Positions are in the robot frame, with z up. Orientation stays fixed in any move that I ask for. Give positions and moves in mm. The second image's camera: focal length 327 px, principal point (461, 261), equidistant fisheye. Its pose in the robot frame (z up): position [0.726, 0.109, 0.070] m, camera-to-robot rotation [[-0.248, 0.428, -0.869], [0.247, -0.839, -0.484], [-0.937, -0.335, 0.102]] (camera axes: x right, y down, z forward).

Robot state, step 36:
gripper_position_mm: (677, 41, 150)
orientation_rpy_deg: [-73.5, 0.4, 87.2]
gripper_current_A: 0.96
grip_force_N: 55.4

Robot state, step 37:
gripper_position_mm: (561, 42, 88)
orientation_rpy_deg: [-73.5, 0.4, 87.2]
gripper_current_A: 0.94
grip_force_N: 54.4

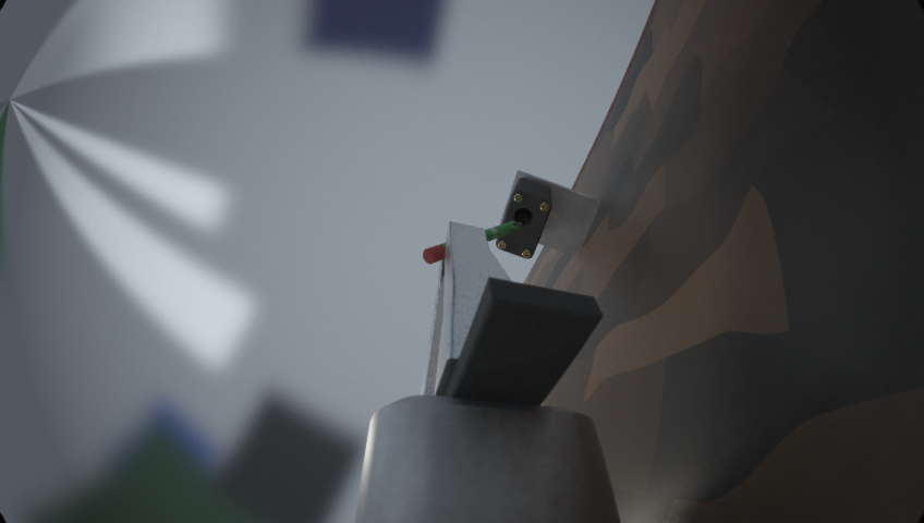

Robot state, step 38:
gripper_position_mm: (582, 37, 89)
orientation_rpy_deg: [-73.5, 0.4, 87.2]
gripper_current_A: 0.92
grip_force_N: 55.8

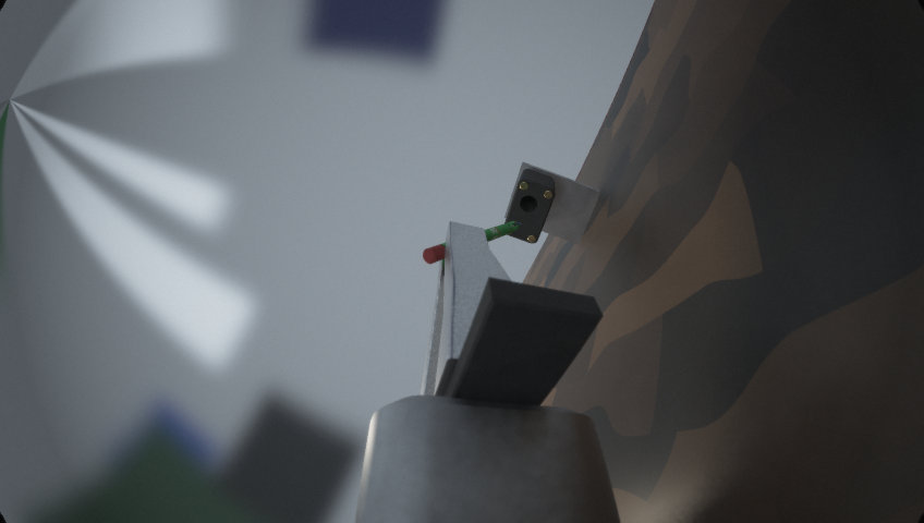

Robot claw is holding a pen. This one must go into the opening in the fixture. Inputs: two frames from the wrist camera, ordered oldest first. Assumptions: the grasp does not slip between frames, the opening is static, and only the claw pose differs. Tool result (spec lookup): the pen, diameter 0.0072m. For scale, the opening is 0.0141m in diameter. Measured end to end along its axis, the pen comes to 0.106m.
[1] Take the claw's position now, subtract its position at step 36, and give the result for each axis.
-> (-95, -4, -61)
